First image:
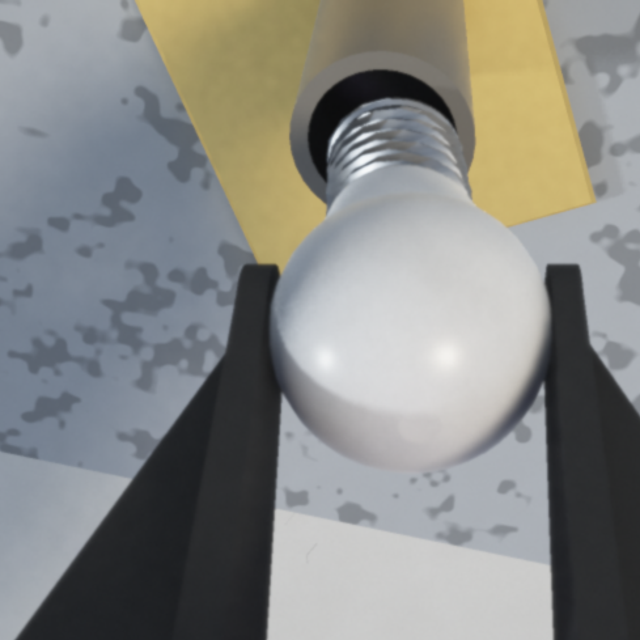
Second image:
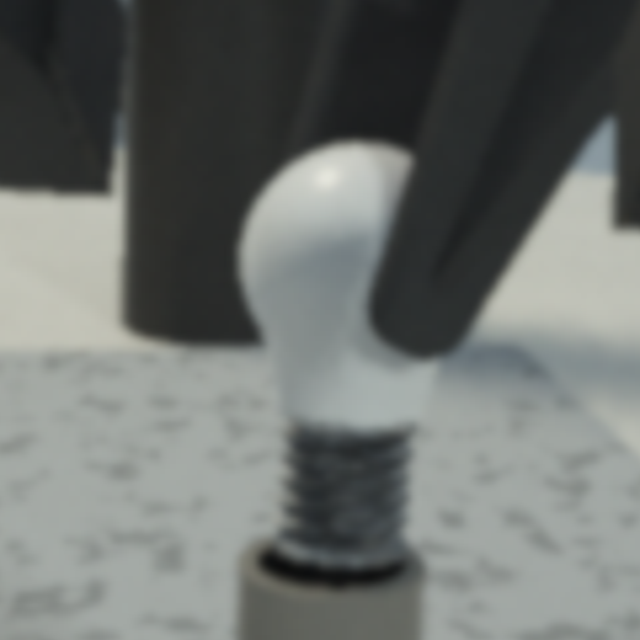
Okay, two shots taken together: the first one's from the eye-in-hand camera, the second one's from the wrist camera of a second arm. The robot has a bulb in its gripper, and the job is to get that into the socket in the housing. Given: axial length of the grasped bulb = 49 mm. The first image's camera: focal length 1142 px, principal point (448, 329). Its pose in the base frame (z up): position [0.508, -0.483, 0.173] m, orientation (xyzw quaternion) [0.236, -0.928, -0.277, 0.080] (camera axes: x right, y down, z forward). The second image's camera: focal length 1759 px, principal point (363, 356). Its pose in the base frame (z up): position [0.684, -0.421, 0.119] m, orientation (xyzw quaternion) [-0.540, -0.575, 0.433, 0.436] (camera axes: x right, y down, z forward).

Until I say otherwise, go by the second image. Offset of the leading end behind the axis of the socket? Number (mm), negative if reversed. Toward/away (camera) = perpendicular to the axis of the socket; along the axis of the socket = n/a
2.1

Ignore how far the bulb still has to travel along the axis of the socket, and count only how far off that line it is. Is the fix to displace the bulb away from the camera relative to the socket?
No

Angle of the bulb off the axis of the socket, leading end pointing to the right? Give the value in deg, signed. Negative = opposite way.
-2

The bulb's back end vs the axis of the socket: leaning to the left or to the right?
Right

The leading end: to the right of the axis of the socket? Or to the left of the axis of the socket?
Right

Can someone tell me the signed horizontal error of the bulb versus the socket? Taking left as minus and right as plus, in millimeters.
+0.8 mm

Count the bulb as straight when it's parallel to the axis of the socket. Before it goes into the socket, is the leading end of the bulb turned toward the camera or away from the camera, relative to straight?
toward
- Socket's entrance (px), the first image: (382, 141)
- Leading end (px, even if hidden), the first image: (395, 156)
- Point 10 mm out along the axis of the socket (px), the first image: (380, 177)
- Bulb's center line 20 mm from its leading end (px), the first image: (403, 247)
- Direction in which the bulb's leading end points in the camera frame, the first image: [-0.08, -0.61, 0.78]
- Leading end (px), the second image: (338, 549)
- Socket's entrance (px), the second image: (331, 562)
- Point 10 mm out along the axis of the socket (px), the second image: (334, 483)
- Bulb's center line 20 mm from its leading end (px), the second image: (350, 387)
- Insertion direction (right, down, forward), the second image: [-0.03, 0.97, 0.24]
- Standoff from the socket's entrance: 0.9 mm
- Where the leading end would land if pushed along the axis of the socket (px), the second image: (338, 556)
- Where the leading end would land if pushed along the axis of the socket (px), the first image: (395, 153)

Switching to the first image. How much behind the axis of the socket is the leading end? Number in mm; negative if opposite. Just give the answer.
1.5

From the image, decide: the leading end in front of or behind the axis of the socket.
Behind
